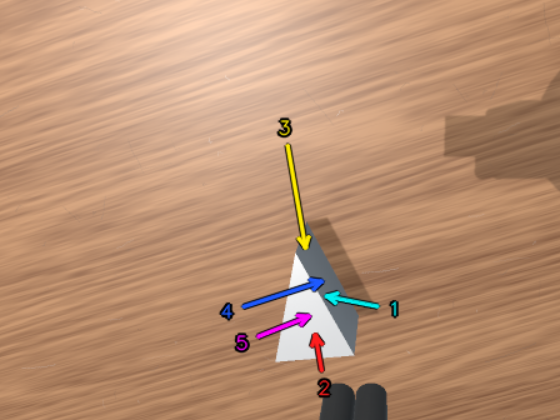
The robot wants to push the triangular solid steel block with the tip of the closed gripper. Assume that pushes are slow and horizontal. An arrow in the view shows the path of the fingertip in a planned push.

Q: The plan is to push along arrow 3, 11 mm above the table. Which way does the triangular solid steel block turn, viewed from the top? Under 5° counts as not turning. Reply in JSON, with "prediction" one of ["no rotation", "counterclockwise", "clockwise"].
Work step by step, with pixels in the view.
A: The push goes from (287, 145) to (305, 247).
In the view, it goes mostly down.
The center of mass is at (313, 305). Projected to the push's height, it's at (315, 297).
The push's line passes through the center of mass.
Pushing down, through the center of mass, slides it with almost no turn.
Answer: {"prediction": "no rotation"}
